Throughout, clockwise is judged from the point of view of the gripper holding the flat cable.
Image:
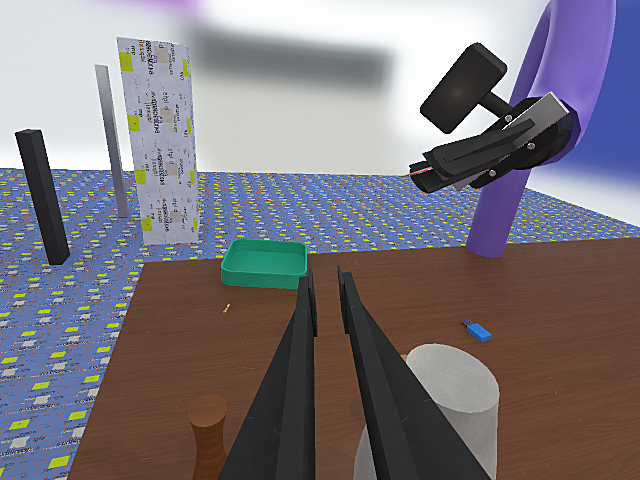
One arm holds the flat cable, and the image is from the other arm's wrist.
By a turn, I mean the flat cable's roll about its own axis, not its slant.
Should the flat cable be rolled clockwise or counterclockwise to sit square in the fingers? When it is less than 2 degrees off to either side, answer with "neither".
clockwise
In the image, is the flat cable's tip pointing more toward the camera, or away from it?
toward
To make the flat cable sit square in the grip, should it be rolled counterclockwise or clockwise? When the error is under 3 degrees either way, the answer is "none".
clockwise
